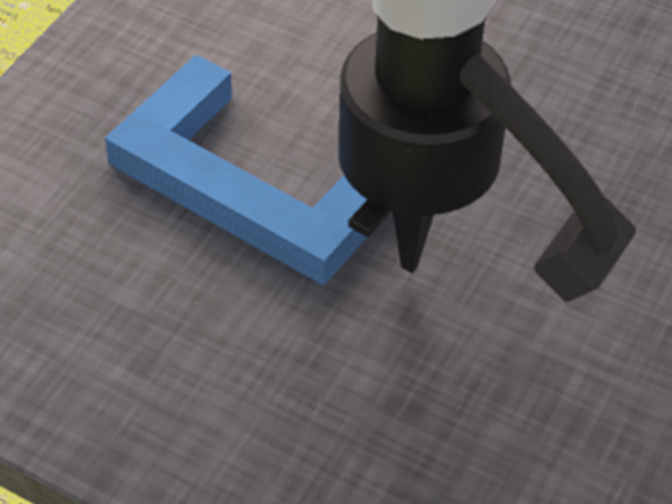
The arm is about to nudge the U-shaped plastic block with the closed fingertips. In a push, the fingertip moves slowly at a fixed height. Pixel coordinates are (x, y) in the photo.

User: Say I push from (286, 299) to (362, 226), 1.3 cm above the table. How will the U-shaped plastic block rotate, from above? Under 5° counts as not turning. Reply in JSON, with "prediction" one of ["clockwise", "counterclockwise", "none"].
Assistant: {"prediction": "counterclockwise"}
